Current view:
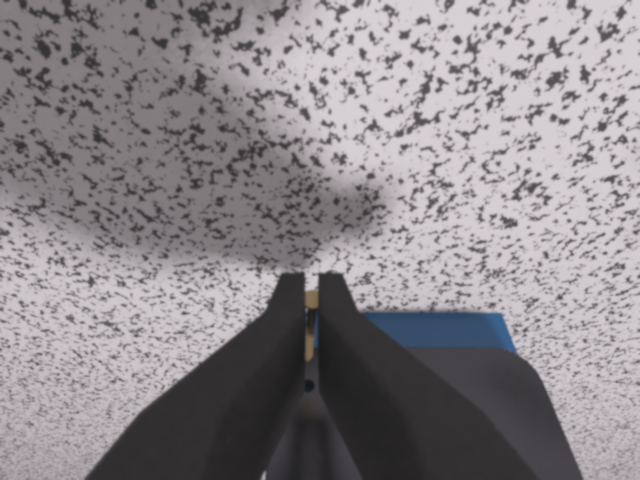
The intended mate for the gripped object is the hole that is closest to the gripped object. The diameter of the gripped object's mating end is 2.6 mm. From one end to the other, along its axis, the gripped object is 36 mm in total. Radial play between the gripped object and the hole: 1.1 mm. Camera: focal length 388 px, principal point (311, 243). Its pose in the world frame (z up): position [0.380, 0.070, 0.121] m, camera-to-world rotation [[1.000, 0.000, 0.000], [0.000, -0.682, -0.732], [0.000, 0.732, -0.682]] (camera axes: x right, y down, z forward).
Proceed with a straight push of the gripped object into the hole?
No. Swing the gripped object's rear end 2.5° left, pivoting on its tip. Move the gripped object 2.2 mm towards the camera. Then slide it straight in.
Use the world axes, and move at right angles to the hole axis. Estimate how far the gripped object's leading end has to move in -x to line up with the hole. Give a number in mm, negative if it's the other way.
0.0
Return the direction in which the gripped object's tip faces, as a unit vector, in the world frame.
[-0.04, -1.00, -0.02]
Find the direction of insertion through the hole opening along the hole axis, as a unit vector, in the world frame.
[0.00, -1.00, 0.00]
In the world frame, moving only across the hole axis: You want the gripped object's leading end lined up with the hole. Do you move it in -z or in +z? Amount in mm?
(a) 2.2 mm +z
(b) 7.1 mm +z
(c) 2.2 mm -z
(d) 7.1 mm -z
a
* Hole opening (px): (308, 385)
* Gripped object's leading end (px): (307, 360)
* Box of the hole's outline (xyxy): [301, 379, 314, 392]
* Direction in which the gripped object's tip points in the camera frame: [-0.04, 0.67, 0.74]
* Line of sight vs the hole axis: 22.9°
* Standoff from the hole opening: 14.5 mm
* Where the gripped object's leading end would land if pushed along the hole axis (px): (308, 379)
